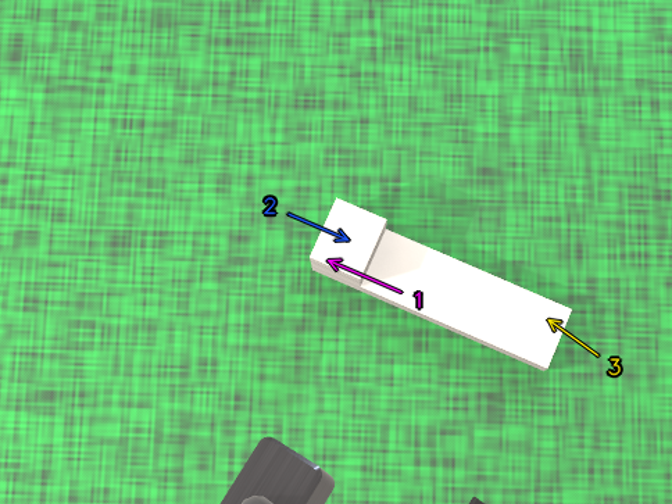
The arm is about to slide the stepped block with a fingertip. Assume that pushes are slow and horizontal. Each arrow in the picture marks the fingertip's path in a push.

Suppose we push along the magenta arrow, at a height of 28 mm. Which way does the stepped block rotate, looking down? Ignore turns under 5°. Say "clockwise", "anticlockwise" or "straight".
clockwise
